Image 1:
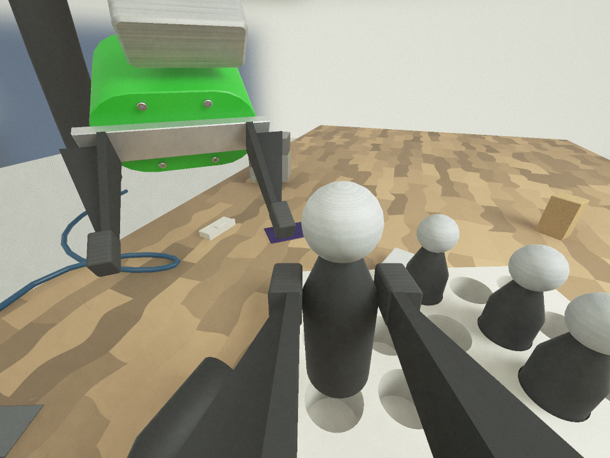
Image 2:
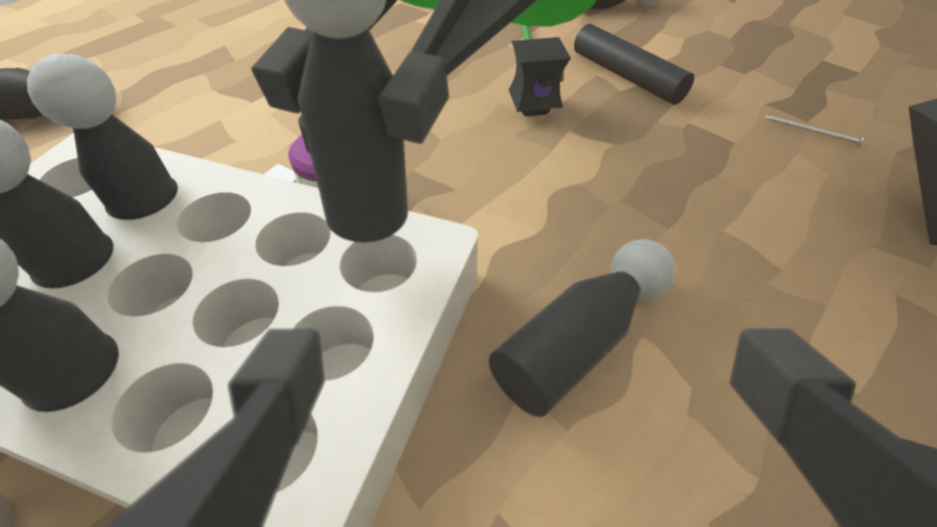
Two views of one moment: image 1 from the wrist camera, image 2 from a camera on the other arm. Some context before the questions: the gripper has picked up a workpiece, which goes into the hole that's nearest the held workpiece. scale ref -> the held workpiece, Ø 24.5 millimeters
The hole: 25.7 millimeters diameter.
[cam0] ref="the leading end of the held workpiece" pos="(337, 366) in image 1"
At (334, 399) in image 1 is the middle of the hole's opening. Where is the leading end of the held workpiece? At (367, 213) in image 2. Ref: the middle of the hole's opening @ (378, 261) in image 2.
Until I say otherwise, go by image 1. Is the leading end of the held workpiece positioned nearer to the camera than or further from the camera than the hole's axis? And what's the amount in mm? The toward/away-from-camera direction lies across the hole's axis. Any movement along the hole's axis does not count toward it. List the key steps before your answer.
Image 1: leading end at (337, 366), hole at (334, 399)
Image 2: leading end at (367, 213), hole at (378, 261)
Let g be the gap along the axis, d the offset away from image 1's camera, and s the offset to the right in image 1
s ≈ 0.1 mm
In image 1 it looks 11.1 mm out along the axis: 0.48 g + 0.88 d = 11.1
In image 2 it looks 14.6 mm out along the axis: 0.66 g - 0.51 d + 0.55 s = 14.6
Solving: g = 22.4 mm, d = 0.4 mm
=> further, 0.4 mm

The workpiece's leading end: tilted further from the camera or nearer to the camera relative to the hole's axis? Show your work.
Leading end at (337, 366)
50 mm back along its center line: (340, 267)
If it were straight, that would be at (346, 265)
The difference has a component of 3.2 px nearer to the camera
At about 2.02 px/mm, that's 3.2 / 2.02 = 1.6 mm
Its top leans asin(1.6 / 50) = 2° that way, so its leading end points further from the camera
=> further

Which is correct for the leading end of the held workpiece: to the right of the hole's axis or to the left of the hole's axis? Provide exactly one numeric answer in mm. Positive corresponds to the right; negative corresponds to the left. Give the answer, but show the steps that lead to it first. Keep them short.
Leading end at (337, 366), hole at (334, 399)
Gap along the axis ≈ 22.4 mm
Pushed straight in, it lands at (334, 398)
Its miss has a component of 0.2 px to the right
Scale that way ≈ 2.34 px/mm
Offset = 0.2 / 2.34 = 0.1 mm
=> 0.1
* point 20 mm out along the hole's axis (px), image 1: (336, 371)
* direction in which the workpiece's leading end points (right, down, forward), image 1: [0.04, 0.85, 0.52]
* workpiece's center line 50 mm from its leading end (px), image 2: (344, 53)
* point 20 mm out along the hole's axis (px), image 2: (369, 218)
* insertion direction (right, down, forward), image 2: [0.01, 0.64, 0.77]
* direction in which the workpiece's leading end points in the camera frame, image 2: [-0.04, 0.65, 0.76]
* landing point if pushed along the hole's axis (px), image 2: (377, 262)
